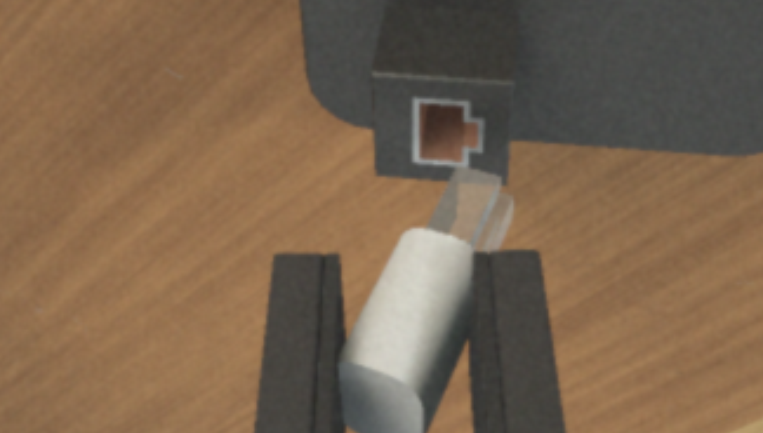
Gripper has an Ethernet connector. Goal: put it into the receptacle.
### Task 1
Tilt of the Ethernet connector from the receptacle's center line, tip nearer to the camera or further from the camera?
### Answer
nearer
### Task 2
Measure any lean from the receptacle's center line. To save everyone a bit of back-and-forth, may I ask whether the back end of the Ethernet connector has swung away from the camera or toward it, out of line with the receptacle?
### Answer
Away
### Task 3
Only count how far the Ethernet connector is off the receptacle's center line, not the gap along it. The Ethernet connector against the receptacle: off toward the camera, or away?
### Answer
away
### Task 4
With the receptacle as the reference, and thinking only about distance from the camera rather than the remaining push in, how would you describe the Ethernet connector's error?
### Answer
Further from the camera than the target
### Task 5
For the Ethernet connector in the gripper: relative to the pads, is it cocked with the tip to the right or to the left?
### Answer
right
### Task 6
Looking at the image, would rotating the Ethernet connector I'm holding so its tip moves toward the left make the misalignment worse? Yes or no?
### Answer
No
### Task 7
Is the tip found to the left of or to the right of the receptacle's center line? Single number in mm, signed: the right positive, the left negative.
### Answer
6.8
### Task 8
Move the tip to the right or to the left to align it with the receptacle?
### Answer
left
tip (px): (478, 196)
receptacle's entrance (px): (441, 132)
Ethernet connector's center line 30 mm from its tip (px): (402, 354)
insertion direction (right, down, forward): [0.14, -0.63, 0.77]
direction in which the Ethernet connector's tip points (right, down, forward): [0.40, -0.61, 0.68]
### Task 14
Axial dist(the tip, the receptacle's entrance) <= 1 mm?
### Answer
no
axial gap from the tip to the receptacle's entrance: 7.8 mm
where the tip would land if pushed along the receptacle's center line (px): (482, 160)
